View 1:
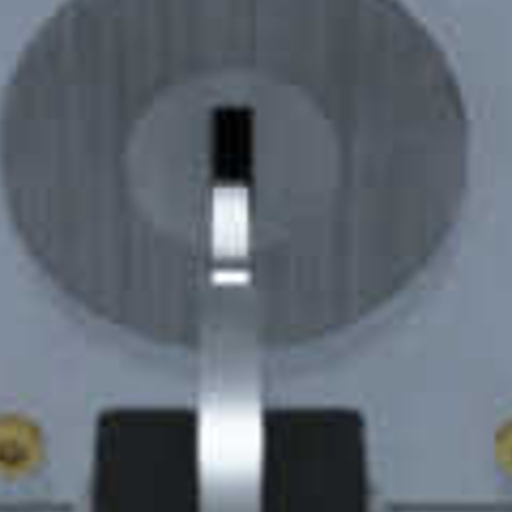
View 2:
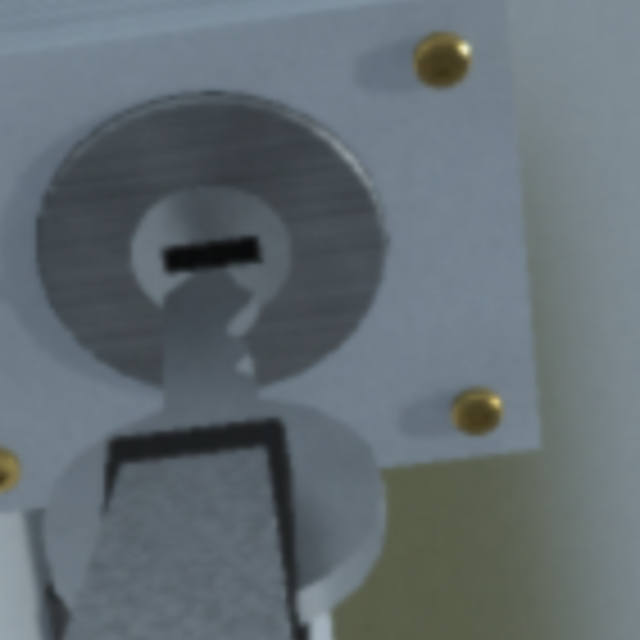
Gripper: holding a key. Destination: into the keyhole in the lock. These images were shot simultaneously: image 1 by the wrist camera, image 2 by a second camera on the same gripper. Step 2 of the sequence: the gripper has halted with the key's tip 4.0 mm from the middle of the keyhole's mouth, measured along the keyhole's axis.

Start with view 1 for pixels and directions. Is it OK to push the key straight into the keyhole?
Yes. It's lined up and straight, so slide it straight in.
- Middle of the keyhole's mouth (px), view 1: (232, 163)
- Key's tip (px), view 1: (229, 197)
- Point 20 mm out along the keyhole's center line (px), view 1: (232, 347)
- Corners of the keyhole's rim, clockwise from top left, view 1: (210, 106), (254, 106), (254, 218), (211, 218)
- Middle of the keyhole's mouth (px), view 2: (211, 254)
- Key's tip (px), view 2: (211, 278)
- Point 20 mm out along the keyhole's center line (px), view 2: (211, 393)
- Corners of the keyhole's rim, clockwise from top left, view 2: (160, 247), (258, 234), (262, 262), (165, 274)
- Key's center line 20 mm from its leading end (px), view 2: (213, 422)
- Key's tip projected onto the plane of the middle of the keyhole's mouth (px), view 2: (211, 253)
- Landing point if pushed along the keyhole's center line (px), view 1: (229, 162)
